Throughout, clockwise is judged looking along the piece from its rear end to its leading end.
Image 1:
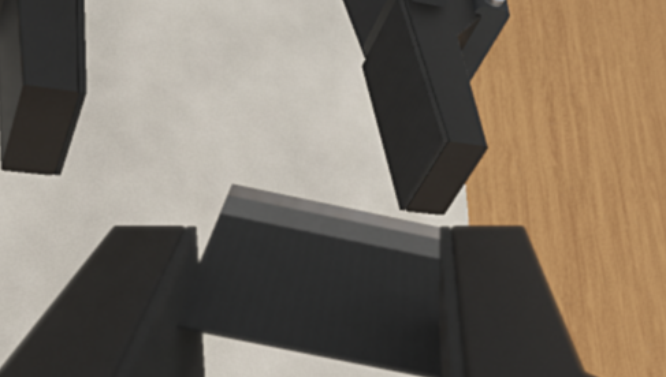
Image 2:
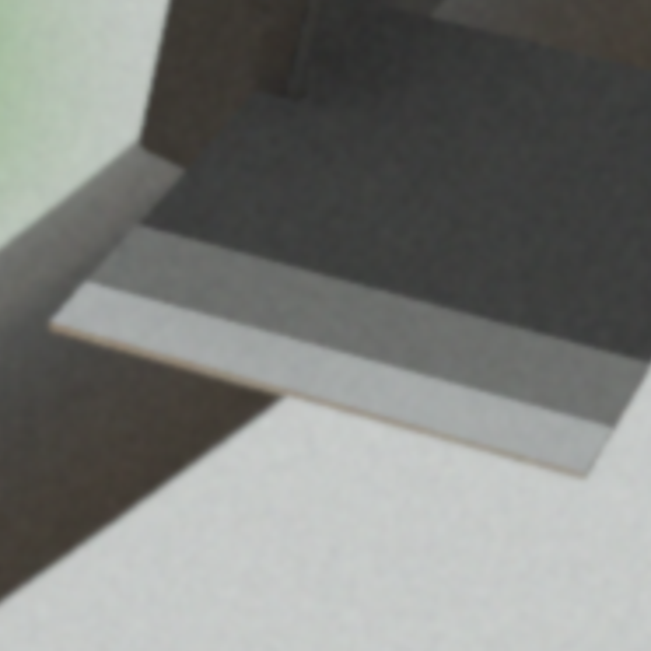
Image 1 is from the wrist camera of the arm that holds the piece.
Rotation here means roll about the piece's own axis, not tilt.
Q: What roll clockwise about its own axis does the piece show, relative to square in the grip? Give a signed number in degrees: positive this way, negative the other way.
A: 13

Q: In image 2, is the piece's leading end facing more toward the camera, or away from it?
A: toward
